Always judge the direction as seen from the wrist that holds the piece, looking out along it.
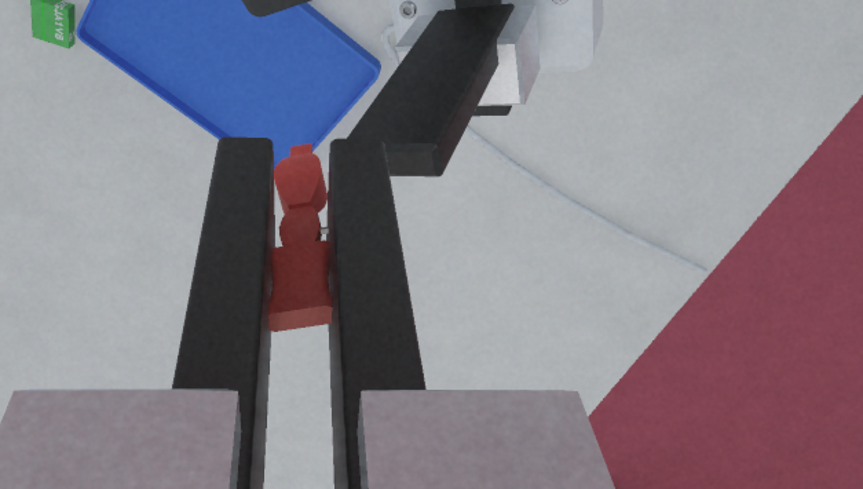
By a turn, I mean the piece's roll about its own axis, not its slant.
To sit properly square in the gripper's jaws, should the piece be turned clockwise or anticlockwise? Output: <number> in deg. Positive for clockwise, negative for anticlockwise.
12
